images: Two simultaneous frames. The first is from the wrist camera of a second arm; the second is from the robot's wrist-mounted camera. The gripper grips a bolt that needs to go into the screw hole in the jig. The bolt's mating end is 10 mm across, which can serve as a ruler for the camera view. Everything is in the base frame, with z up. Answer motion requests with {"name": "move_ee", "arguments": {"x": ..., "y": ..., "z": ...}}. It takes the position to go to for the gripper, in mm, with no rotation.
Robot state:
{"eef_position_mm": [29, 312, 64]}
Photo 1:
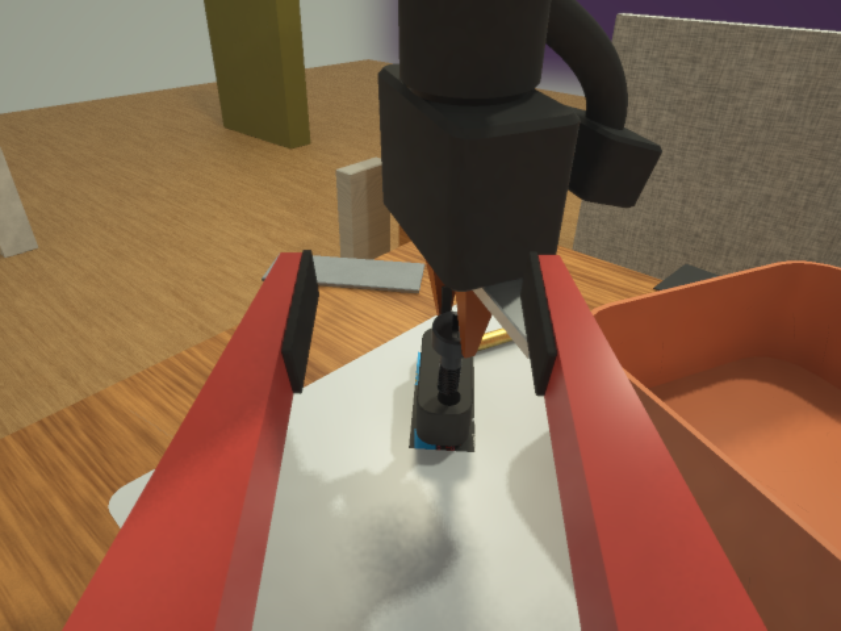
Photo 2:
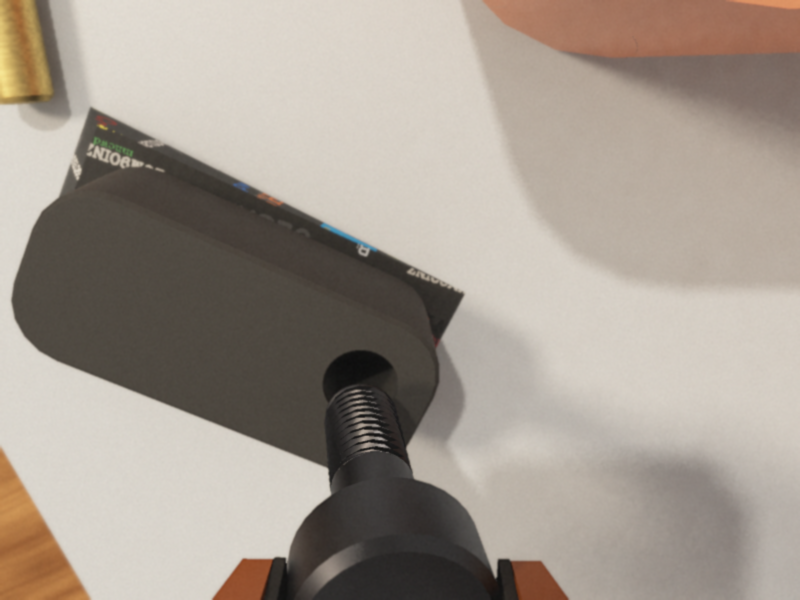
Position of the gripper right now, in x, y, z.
[29, 312, 64]
